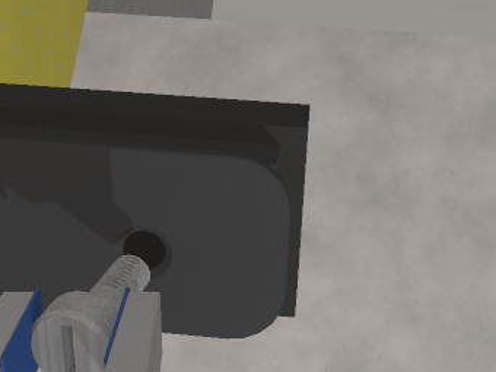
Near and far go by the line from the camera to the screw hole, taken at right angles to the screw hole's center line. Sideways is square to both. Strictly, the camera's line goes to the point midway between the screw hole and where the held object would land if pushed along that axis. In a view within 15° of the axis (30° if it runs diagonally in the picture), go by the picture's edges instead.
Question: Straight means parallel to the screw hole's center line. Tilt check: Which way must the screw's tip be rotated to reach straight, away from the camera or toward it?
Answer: The tip must be rotated 4° away from the camera.

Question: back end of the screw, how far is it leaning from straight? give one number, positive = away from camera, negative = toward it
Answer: +4°

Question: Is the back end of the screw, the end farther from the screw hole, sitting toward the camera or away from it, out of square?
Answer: Away from it

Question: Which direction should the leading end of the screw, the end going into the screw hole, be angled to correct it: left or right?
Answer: left

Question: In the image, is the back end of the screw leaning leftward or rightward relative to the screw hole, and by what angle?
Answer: Leftward, 7°

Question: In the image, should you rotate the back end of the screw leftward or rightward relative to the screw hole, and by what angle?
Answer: Rightward, 7°
